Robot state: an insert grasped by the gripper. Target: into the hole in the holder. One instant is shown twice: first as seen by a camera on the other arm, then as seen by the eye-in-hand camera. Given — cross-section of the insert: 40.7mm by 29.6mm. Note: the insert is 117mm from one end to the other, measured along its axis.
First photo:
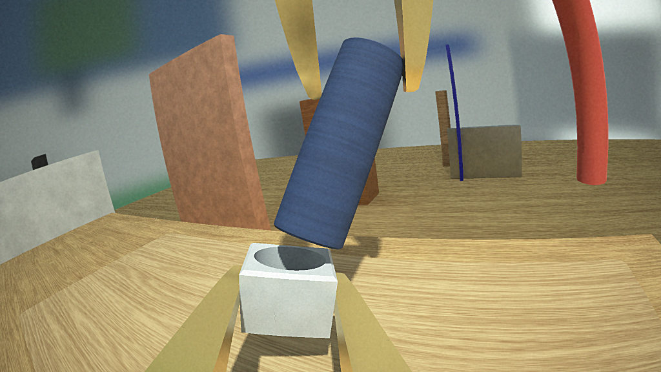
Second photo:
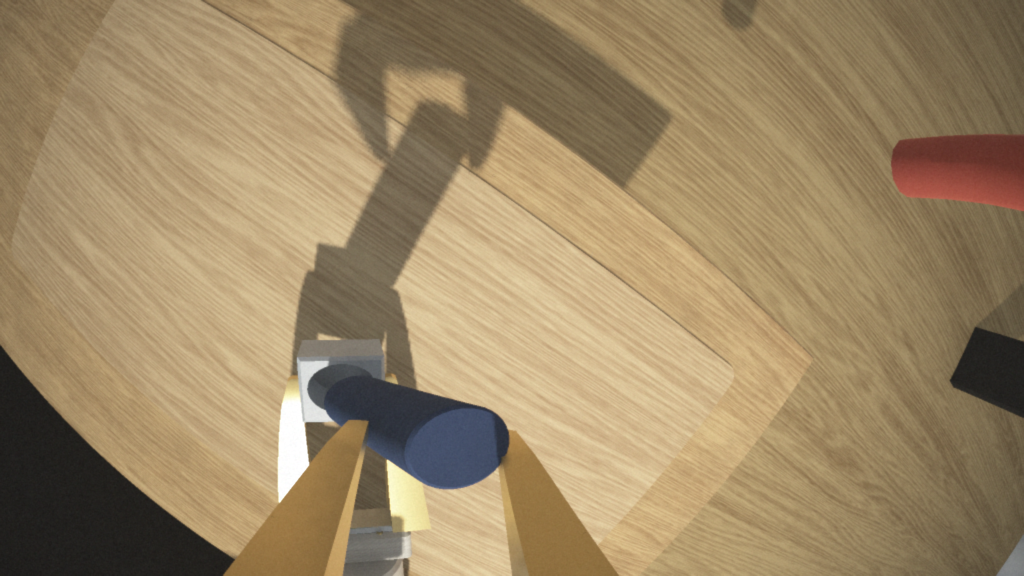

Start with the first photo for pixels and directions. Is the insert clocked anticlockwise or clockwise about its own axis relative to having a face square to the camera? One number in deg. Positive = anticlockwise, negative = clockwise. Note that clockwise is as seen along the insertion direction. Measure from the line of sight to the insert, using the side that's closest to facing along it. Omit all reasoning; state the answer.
5

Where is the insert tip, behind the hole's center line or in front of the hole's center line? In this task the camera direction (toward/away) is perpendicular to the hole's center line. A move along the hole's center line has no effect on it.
in front

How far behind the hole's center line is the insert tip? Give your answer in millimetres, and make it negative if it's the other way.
-2.2

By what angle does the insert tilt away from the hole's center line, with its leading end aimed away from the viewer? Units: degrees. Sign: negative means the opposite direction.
-13

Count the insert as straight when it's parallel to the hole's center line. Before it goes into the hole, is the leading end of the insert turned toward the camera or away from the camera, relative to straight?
toward

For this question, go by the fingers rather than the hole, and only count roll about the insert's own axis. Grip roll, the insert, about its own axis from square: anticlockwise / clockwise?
anticlockwise

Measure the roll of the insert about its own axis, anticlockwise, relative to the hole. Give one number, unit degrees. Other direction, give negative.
-2

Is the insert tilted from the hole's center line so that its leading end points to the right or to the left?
left
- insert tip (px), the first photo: (307, 237)
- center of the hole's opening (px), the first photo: (290, 257)
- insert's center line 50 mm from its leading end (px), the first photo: (338, 153)
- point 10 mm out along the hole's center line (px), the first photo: (291, 241)
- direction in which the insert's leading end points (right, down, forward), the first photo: [-0.34, 0.94, -0.05]
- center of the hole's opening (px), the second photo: (342, 389)
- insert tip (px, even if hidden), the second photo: (358, 401)
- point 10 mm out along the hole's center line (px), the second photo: (342, 395)
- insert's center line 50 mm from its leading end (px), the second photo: (390, 416)
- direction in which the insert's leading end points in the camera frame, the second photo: [-0.58, 0.08, 0.81]
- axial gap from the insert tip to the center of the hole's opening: 14.3 mm
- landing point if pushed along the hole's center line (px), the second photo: (357, 392)
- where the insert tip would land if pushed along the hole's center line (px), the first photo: (305, 260)
